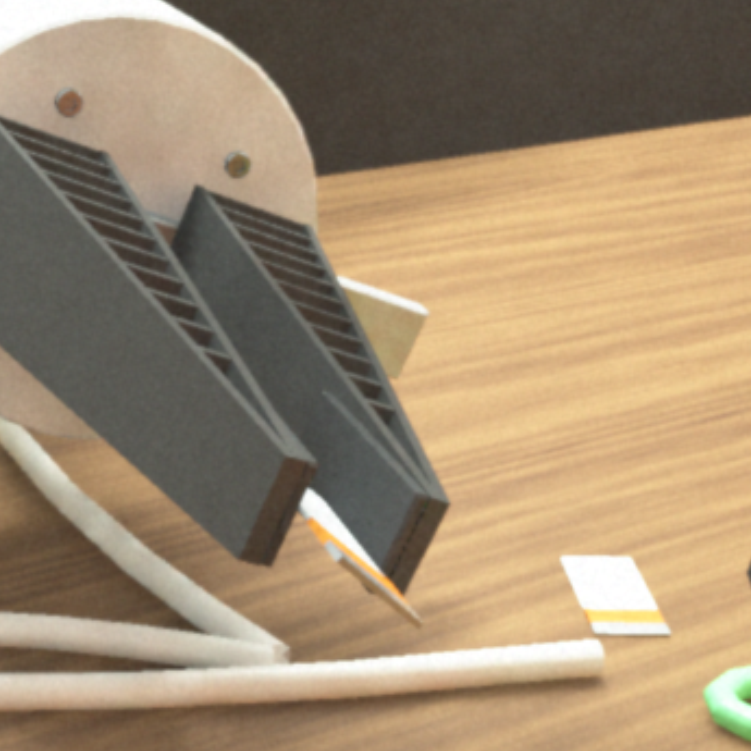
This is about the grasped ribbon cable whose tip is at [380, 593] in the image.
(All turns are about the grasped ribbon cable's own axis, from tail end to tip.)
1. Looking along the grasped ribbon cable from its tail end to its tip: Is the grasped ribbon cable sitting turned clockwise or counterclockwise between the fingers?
Counterclockwise
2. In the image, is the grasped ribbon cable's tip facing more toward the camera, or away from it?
Toward
